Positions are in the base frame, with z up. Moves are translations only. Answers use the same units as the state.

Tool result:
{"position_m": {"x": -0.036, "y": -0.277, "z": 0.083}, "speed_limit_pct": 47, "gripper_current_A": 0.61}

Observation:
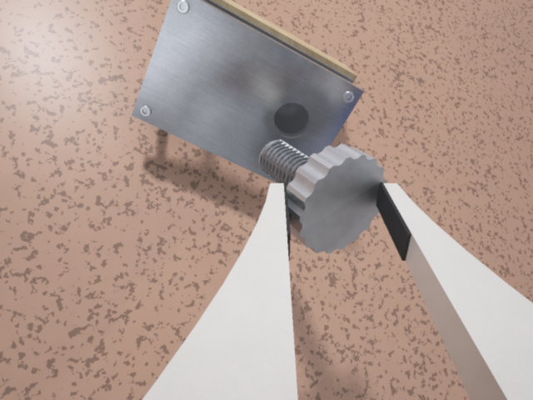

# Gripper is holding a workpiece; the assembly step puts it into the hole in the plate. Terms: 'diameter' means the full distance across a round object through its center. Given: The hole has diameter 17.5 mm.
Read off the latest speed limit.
47%
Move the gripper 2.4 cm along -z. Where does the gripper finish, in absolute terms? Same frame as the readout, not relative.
{"x": -0.036, "y": -0.277, "z": 0.059}
